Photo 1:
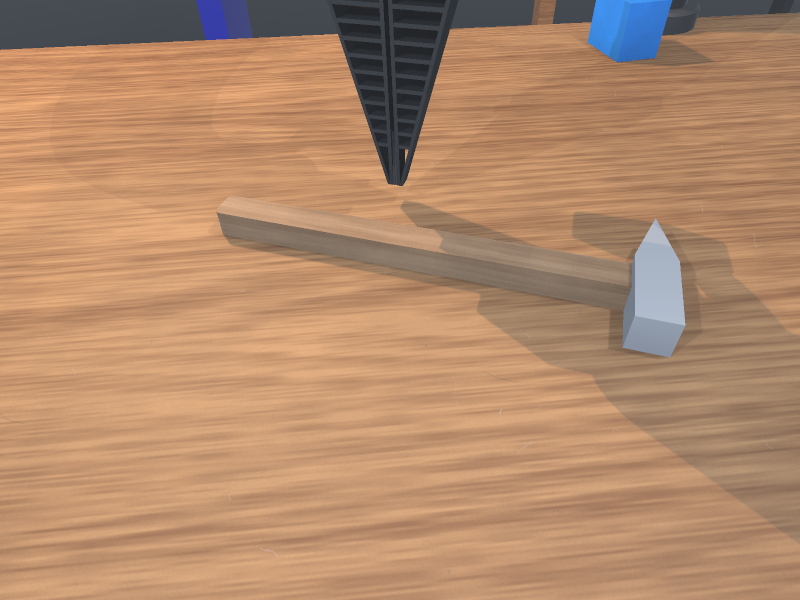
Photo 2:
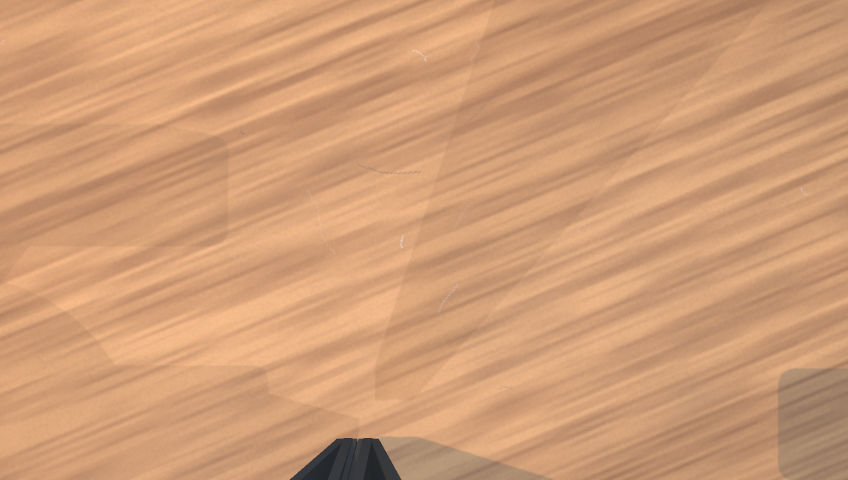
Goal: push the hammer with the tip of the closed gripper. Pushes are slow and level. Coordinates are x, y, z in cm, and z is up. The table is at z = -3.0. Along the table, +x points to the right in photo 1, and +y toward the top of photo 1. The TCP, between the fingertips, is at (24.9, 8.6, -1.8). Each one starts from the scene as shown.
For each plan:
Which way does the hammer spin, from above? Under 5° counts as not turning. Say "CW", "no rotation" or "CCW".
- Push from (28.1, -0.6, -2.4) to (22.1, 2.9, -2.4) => no rotation
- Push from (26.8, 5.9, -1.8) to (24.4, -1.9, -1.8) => CCW
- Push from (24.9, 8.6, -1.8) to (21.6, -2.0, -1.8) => CCW
